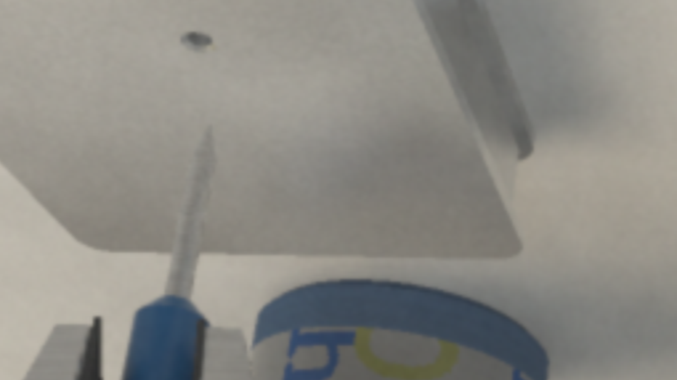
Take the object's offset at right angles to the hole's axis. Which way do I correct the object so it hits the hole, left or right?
left
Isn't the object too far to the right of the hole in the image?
Yes
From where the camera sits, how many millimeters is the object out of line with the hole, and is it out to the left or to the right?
3 mm, to the right
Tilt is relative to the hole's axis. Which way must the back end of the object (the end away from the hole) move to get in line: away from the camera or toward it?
Away from the camera
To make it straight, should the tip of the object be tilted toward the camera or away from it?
The tip should be tilted 2° toward the camera.
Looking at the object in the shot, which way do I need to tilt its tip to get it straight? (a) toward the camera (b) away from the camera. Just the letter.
a
